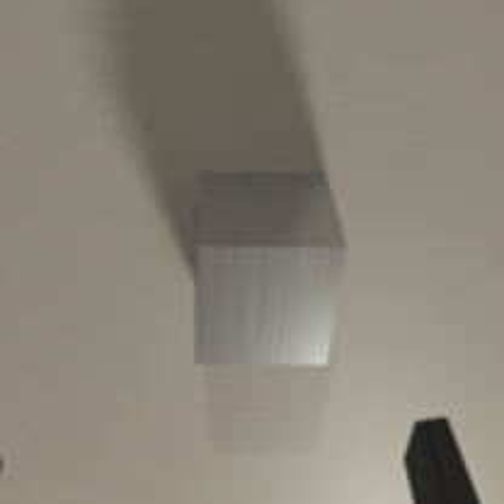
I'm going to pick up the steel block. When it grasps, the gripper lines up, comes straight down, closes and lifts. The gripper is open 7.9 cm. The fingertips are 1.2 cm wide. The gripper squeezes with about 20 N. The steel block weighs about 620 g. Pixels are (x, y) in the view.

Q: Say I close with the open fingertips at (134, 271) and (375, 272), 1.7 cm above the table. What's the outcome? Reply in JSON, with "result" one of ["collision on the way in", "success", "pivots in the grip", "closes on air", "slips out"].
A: {"result": "success"}
